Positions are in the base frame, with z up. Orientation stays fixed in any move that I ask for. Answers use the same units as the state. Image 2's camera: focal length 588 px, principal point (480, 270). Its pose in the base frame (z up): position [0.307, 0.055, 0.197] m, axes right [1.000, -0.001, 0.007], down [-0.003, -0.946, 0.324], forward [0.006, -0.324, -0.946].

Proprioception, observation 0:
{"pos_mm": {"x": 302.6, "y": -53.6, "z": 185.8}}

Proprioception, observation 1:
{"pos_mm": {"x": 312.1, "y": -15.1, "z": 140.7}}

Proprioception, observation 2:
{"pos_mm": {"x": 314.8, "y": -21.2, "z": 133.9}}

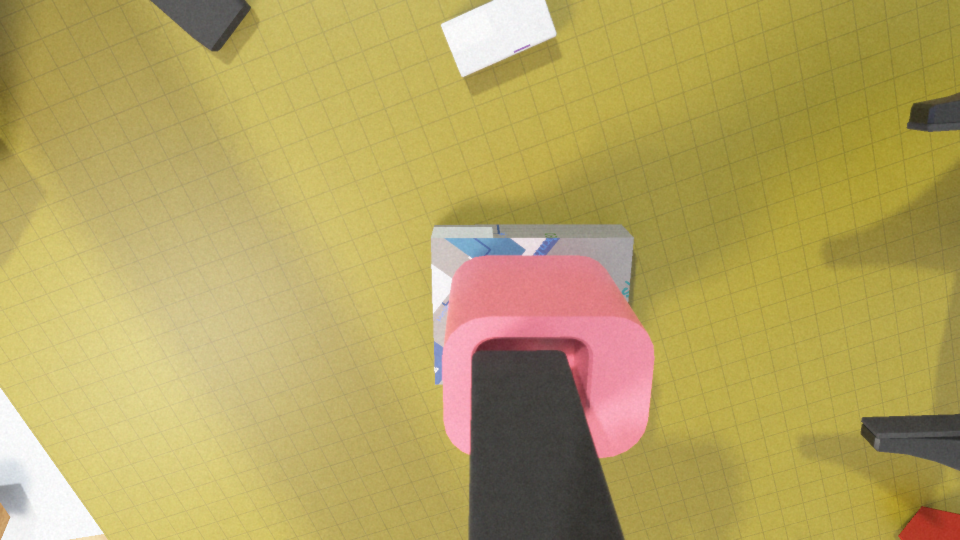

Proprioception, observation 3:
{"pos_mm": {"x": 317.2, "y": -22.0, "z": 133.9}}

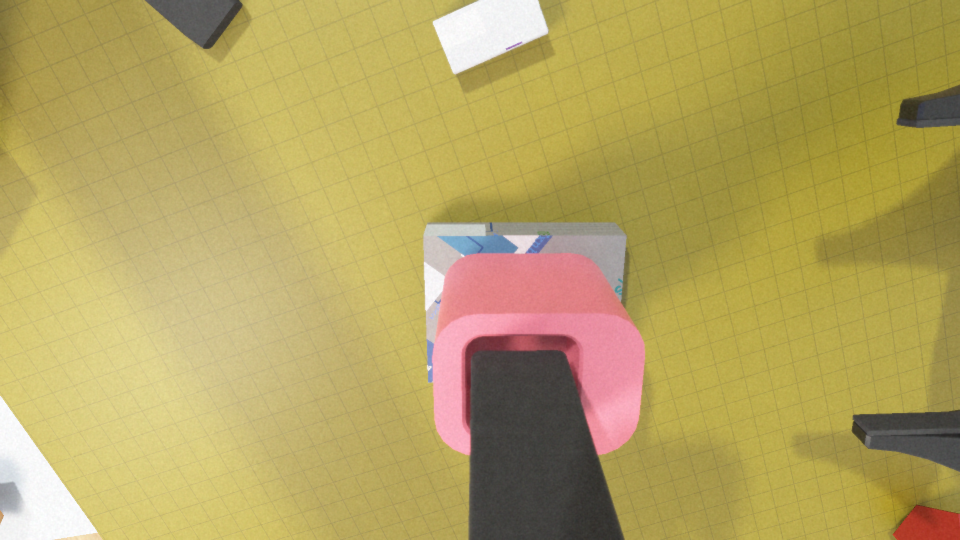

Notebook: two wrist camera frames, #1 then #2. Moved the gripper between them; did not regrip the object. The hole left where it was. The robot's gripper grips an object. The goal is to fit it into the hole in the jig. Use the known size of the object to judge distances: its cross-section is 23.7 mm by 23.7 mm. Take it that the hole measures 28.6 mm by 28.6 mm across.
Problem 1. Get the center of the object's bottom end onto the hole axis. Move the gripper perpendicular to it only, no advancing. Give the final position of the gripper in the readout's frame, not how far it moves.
{"x": 318.1, "y": -21.4, "z": 133.9}
